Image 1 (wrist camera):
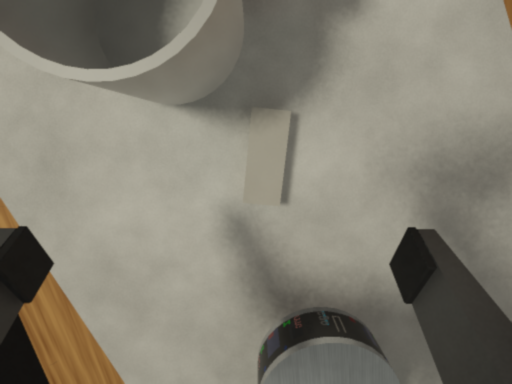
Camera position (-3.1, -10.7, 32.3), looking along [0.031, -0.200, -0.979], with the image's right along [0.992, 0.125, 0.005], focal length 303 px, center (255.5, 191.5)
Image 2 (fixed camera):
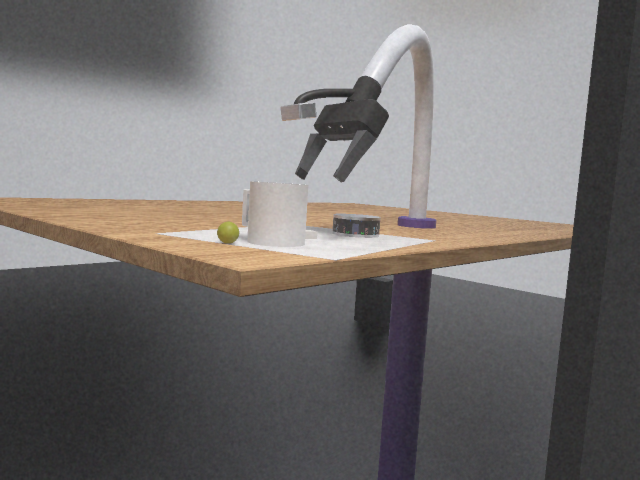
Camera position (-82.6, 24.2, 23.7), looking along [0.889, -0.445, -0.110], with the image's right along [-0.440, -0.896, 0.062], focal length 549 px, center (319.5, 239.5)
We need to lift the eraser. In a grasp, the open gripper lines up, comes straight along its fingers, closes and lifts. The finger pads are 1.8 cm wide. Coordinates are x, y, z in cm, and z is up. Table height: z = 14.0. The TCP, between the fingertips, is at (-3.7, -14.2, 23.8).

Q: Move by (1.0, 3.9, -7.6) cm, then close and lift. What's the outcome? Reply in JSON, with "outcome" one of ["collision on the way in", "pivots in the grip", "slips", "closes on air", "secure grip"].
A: {"outcome": "closes on air"}
